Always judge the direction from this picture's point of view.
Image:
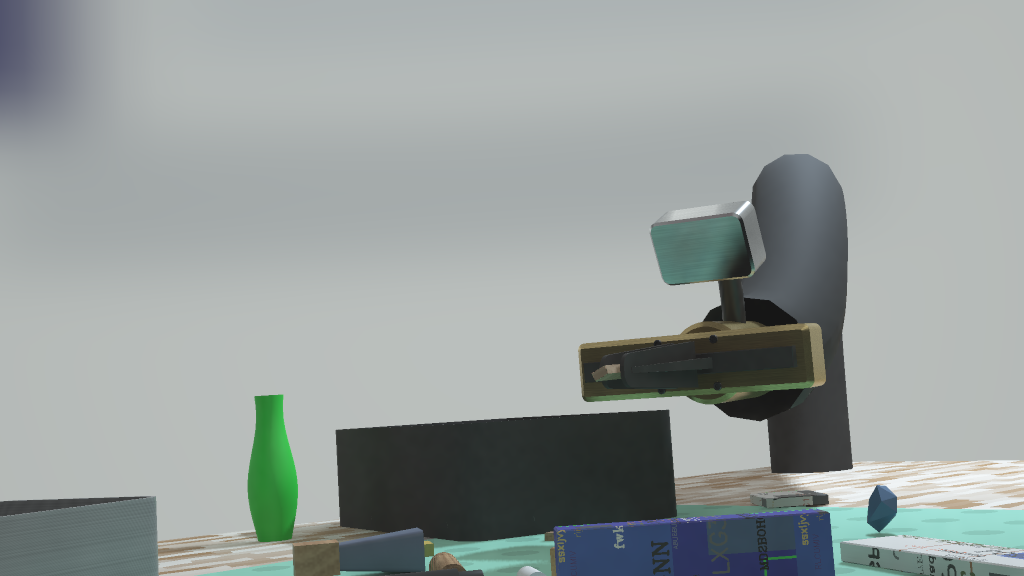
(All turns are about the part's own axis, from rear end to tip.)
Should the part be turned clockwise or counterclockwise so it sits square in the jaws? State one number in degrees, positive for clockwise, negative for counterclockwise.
24

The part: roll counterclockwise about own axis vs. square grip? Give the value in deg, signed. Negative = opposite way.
24
